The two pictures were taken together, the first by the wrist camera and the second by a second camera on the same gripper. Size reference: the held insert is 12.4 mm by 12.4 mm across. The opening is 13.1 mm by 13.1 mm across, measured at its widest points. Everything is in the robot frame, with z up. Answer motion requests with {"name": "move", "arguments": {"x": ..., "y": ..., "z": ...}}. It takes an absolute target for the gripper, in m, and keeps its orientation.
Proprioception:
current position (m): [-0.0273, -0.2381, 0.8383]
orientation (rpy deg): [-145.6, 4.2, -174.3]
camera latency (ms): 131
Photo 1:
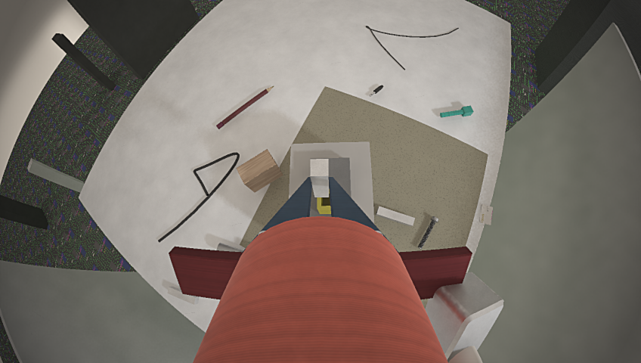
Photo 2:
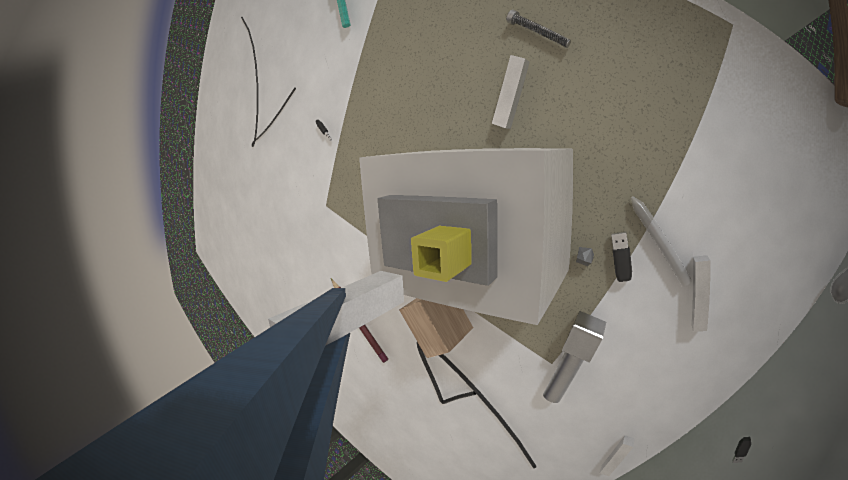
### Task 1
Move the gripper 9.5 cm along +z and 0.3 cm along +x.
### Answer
{"name": "move", "arguments": {"x": -0.0243, "y": -0.2381, "z": 0.9333}}
